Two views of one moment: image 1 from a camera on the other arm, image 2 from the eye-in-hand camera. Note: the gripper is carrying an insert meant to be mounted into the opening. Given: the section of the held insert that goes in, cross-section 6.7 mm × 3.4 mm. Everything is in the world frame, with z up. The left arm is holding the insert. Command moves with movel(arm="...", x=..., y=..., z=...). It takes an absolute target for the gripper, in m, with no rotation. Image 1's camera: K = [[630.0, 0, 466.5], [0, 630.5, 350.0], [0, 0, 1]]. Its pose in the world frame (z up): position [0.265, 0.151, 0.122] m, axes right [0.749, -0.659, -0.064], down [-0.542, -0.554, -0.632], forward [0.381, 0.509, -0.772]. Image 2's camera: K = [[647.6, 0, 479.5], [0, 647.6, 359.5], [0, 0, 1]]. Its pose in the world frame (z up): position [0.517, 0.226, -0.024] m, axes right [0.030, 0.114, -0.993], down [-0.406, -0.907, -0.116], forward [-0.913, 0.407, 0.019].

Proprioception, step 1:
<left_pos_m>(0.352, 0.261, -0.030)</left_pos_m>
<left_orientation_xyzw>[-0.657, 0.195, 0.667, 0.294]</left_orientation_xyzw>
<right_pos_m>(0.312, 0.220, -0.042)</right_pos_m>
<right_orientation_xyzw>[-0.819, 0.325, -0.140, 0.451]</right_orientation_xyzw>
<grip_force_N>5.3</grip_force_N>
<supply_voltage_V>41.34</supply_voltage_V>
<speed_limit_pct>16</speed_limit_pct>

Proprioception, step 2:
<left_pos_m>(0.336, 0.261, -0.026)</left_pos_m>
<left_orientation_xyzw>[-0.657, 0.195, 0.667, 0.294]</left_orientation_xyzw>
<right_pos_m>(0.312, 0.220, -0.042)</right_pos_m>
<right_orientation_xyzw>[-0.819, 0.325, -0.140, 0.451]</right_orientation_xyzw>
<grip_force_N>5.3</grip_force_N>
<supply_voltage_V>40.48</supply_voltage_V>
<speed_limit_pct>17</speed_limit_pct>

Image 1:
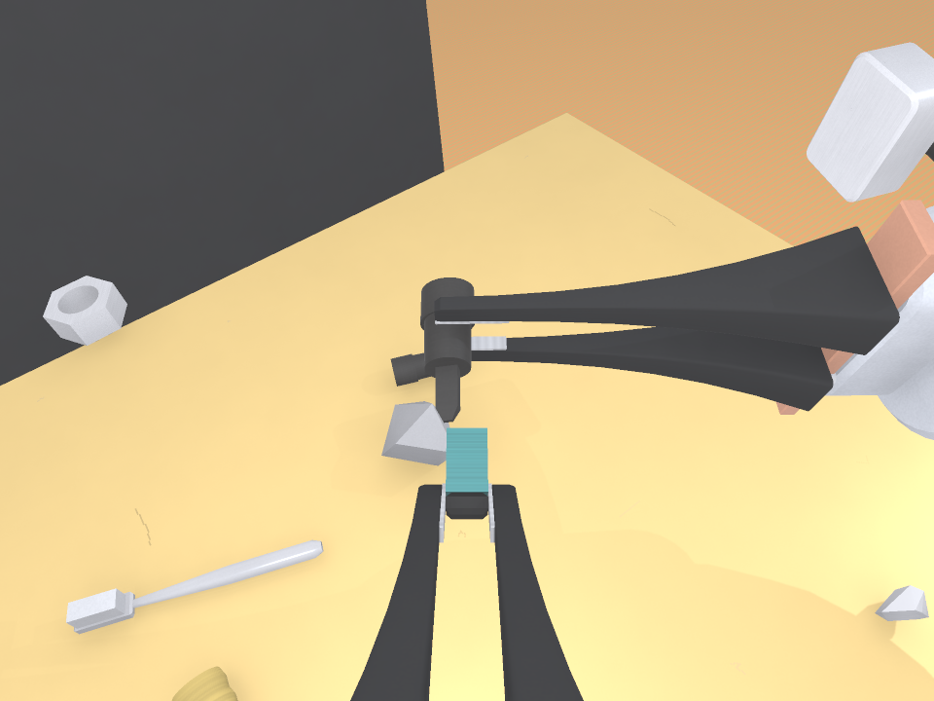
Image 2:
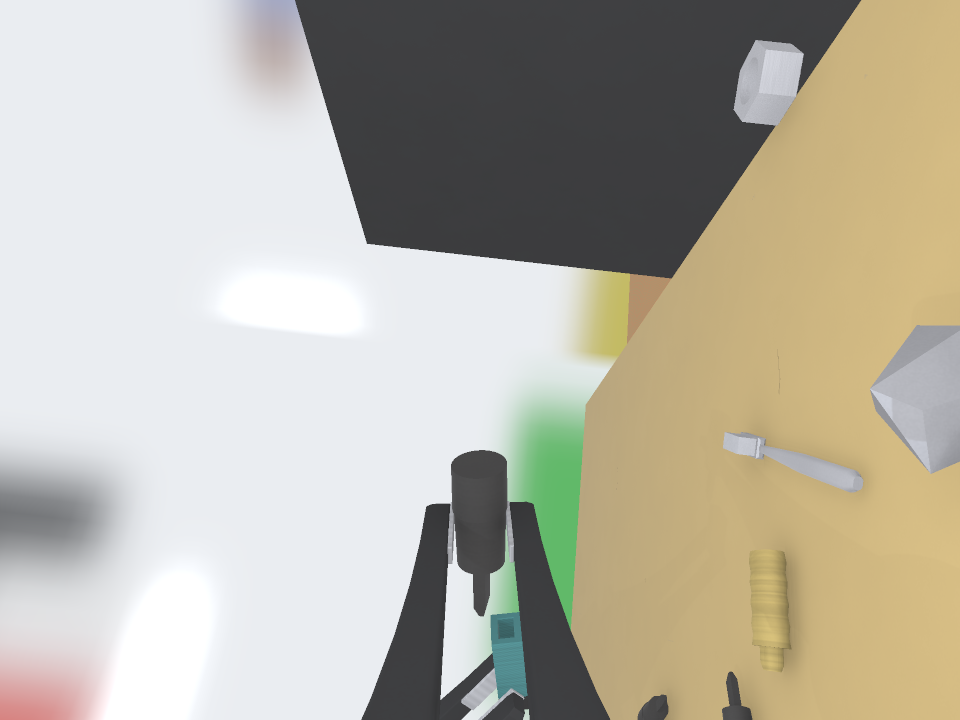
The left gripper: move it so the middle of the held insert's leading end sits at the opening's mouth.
movel(arm="left", x=0.340, y=0.258, z=-0.033)
